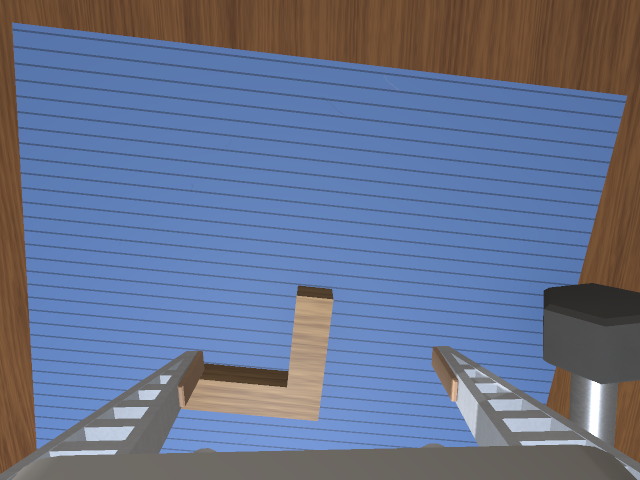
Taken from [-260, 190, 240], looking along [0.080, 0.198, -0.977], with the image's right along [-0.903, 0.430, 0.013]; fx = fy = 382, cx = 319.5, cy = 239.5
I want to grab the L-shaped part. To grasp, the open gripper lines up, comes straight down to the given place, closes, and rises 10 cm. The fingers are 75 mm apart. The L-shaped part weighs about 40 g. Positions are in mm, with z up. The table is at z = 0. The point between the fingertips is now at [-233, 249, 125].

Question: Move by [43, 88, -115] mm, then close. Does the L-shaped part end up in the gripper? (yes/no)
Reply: no

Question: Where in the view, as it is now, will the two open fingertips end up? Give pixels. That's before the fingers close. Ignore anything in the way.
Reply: [260, 403] and [371, 401]

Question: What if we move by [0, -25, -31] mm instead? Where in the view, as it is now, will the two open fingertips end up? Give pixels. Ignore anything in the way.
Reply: [195, 266] and [384, 263]

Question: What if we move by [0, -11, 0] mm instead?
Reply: [188, 333] and [419, 329]

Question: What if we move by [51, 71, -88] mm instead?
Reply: [229, 413] and [353, 411]

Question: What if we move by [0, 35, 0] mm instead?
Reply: [253, 442] and [469, 438]
